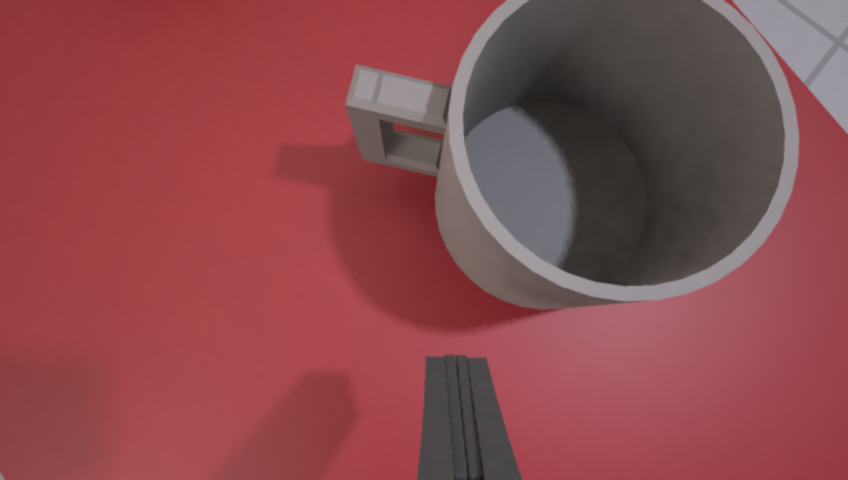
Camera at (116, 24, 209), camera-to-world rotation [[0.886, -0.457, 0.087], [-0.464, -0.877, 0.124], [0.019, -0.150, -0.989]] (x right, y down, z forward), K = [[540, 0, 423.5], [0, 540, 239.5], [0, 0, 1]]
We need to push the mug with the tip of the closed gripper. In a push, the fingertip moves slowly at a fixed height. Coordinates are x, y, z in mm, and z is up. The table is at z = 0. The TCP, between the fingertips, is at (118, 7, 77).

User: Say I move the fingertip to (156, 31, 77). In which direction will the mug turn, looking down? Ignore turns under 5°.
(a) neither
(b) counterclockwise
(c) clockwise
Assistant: a

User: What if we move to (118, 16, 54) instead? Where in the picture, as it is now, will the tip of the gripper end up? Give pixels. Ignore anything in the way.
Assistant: (432, 345)
